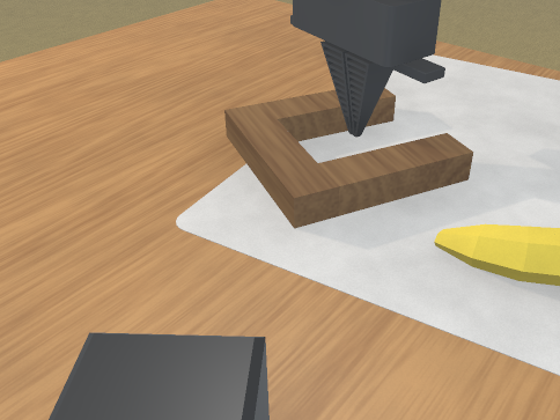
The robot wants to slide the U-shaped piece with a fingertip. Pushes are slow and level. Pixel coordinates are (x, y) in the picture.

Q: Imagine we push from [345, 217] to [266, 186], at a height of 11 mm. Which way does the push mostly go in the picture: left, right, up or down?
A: left

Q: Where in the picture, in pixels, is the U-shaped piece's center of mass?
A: [329, 146]

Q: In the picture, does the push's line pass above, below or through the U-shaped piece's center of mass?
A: Below it

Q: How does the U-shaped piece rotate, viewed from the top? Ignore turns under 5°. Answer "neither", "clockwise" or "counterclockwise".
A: clockwise
